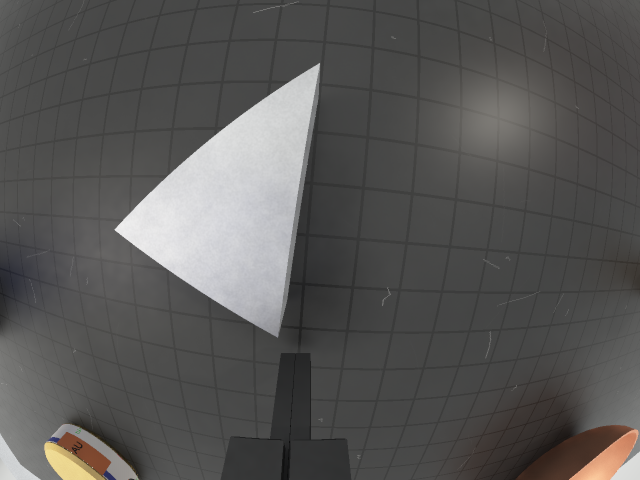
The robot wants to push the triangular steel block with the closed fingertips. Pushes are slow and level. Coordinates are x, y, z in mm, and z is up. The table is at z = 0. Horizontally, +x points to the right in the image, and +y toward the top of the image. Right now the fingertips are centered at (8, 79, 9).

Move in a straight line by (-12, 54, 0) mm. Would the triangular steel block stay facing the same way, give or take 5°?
No

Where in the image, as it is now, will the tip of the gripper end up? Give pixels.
(262, 236)
